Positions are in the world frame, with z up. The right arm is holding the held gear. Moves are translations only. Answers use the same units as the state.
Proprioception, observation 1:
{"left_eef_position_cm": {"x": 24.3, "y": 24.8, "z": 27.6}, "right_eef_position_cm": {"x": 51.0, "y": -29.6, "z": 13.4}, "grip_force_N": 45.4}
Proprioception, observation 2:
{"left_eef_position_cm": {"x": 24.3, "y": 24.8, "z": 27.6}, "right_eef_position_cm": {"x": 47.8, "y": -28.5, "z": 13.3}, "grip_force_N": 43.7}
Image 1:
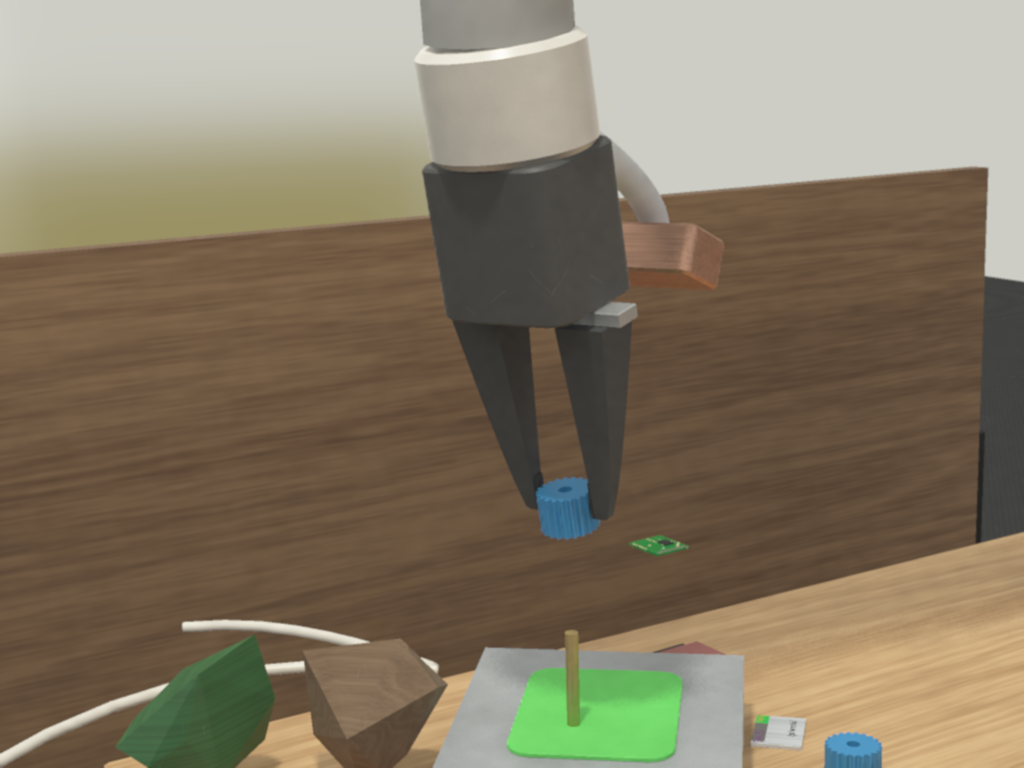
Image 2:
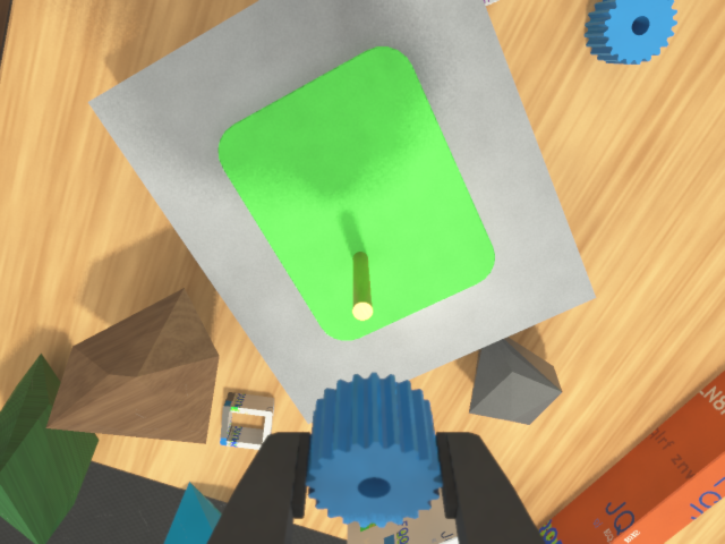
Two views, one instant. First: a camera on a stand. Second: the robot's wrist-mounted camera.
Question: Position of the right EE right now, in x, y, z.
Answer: {"x": 47.8, "y": -28.5, "z": 13.3}

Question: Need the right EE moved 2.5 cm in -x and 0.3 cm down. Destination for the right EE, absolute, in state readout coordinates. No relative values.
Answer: {"x": 45.3, "y": -28.5, "z": 13.0}

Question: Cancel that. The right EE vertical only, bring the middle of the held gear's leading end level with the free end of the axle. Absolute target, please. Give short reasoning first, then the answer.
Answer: Now at {"x": 47.8, "y": -28.5, "z": 13.3}
Move by {"x": 0.0, "y": 0.0, "z": -4.9}
x: 47.8 + 0.0 = 47.8
y: -28.5 + 0.0 = -28.5
z: 13.3 - 4.9 = 8.4
=> {"x": 47.8, "y": -28.5, "z": 8.4}

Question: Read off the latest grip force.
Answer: 43.7 N
